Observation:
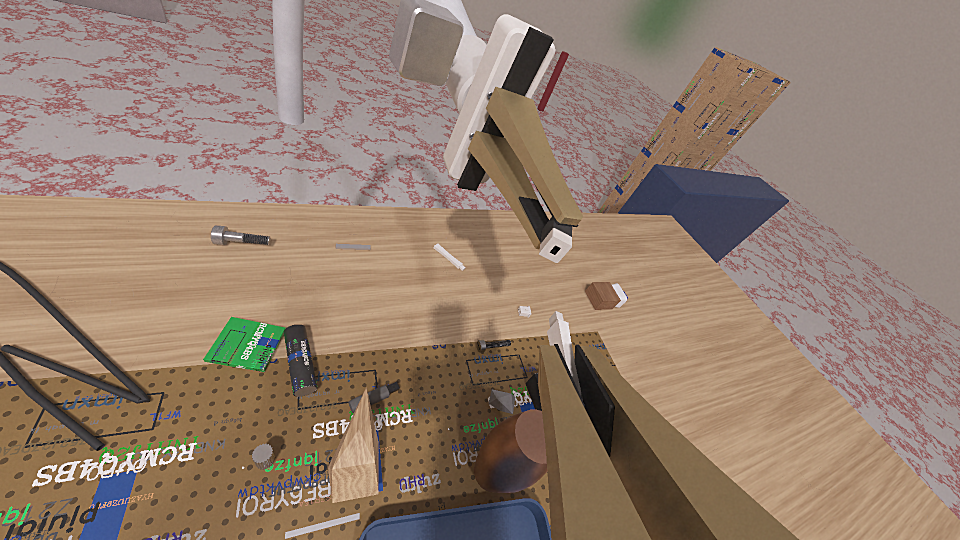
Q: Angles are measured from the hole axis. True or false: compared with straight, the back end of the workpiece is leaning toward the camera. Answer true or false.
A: true
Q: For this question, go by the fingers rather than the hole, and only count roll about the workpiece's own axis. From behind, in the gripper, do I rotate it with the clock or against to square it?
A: against
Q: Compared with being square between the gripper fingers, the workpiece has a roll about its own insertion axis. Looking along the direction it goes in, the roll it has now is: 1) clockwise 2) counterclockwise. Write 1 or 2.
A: 1
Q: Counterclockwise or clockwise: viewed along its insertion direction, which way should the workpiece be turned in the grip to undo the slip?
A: It should be turned counterclockwise in the grip.
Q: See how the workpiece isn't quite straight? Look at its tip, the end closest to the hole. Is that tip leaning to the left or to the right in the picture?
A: Left
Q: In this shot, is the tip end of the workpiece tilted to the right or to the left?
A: It's tilted to the left.
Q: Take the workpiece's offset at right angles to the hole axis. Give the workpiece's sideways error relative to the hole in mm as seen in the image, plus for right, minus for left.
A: +2.2 mm
